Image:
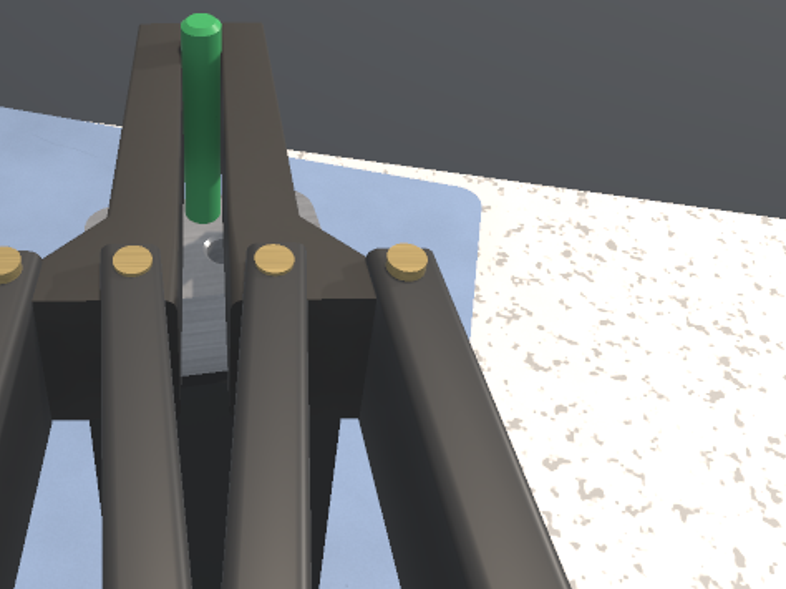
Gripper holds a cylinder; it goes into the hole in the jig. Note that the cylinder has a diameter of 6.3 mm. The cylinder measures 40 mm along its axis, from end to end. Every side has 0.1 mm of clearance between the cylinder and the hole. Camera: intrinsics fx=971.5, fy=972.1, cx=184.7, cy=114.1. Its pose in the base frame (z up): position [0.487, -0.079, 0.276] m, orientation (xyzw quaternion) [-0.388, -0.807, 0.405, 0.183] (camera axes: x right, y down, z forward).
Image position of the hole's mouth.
(224, 248)

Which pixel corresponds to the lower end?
(202, 215)

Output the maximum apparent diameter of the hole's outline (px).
36 px

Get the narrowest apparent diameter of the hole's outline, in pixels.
25 px

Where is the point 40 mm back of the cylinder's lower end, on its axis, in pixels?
(200, 23)

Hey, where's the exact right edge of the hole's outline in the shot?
(242, 248)

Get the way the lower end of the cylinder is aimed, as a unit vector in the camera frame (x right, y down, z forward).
[0.02, 0.80, 0.60]

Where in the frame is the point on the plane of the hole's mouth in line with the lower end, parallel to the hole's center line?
(203, 248)

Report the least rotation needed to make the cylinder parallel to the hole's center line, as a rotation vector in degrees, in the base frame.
[0, 0, 0]

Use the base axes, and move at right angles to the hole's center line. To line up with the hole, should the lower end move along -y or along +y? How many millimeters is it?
+y, 3.0 mm

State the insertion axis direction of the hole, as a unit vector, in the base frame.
[0.00, 0.00, -1.00]

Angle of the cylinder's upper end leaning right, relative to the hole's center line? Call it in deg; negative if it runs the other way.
0
